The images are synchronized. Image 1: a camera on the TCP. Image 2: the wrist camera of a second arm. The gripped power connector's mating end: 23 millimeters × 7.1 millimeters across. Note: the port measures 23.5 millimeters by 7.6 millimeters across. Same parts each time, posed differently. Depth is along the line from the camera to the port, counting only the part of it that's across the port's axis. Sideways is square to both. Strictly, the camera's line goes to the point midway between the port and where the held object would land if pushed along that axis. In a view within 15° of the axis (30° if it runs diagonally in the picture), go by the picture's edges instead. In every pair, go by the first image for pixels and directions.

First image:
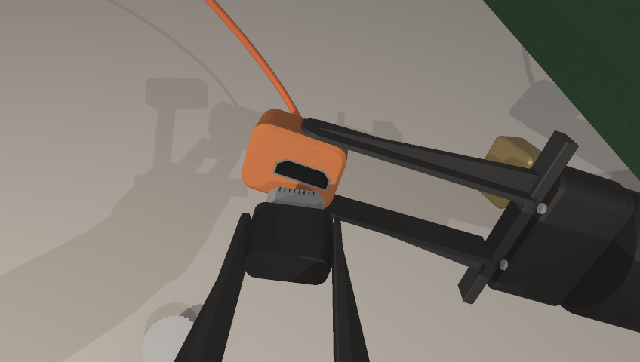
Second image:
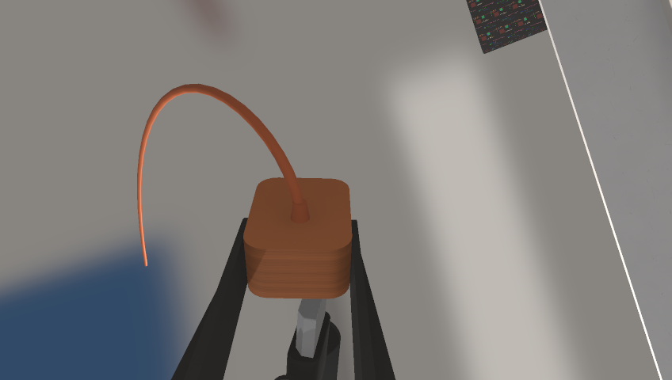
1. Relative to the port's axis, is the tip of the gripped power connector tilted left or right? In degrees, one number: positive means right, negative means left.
-4

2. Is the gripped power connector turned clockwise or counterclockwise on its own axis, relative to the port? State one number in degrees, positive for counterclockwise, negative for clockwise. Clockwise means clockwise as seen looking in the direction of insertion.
+10

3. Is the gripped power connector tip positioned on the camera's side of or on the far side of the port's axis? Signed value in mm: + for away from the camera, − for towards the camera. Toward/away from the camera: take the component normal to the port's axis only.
+4

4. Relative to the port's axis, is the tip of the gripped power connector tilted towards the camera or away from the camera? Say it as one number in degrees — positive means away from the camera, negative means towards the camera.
+3

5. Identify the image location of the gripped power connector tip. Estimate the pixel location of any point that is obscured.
(296, 196)

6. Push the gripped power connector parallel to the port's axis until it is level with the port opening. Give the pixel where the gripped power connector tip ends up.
(300, 181)

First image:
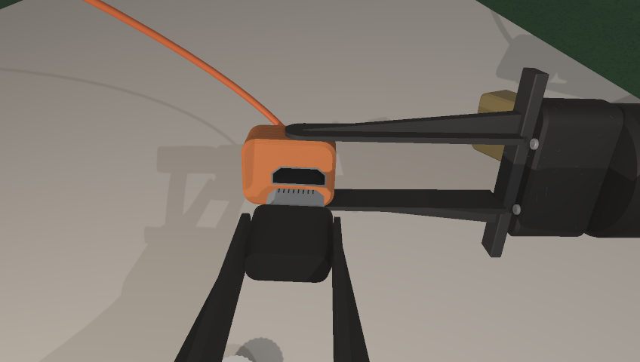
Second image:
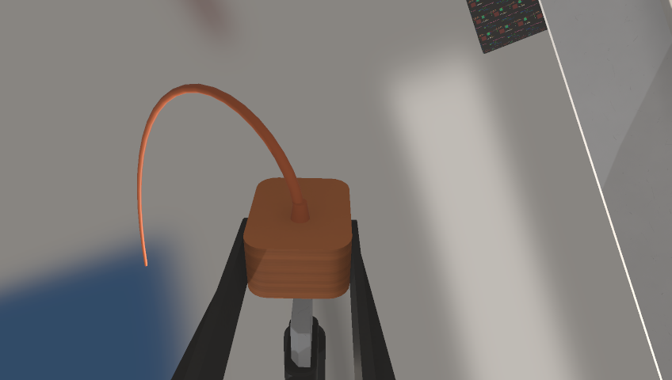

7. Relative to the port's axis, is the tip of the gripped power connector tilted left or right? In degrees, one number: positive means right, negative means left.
0

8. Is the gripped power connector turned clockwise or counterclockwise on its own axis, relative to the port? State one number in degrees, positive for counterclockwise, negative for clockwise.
0

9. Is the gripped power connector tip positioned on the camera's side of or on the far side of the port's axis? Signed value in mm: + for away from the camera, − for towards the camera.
0

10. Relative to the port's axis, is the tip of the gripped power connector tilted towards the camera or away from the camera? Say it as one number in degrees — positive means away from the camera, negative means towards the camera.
0

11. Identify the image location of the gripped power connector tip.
(296, 196)

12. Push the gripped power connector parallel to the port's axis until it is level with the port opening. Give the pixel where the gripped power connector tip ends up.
(298, 176)

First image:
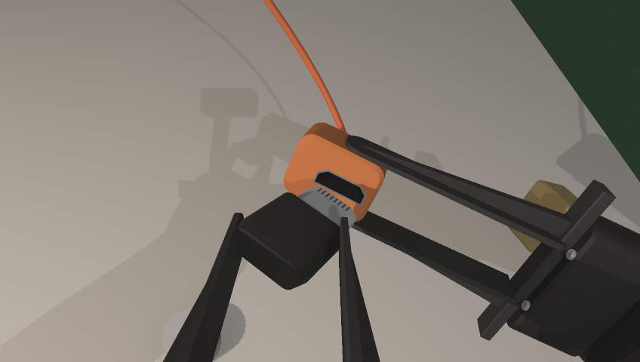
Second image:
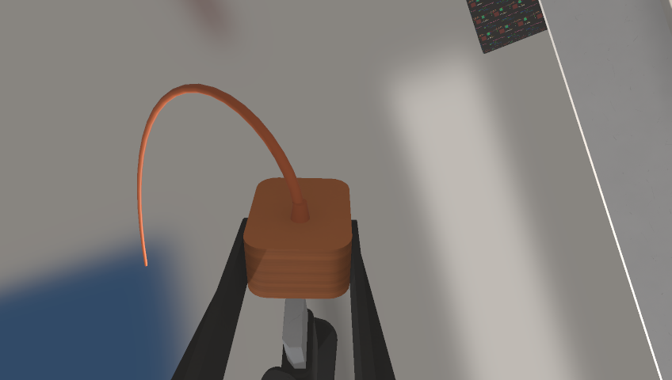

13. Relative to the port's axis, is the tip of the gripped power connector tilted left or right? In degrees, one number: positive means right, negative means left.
+15

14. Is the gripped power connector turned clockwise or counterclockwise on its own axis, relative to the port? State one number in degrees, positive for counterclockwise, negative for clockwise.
0

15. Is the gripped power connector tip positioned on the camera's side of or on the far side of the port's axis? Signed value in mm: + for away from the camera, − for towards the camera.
-3

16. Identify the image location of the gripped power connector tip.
(332, 203)

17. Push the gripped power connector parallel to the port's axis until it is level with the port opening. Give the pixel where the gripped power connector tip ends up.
(343, 180)

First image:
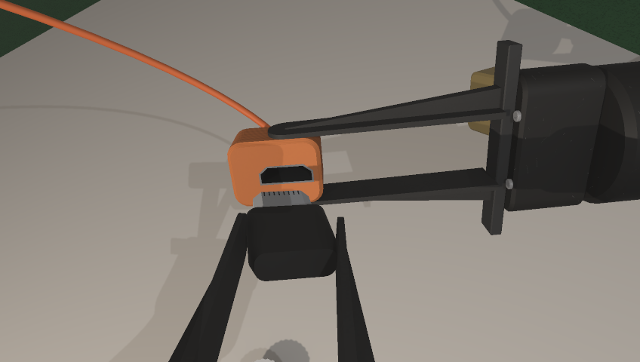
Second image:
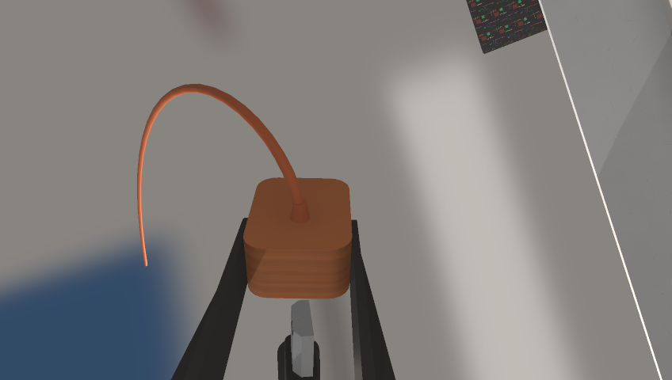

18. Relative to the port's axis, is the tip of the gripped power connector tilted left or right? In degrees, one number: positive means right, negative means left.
-11

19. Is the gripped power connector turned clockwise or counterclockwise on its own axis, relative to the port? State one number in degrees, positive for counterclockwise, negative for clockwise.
-7

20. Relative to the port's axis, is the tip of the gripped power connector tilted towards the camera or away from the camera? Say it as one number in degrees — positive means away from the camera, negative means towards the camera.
+4

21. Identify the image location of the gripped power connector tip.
(280, 198)

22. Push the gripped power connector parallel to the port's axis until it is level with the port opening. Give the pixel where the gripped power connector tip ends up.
(285, 174)
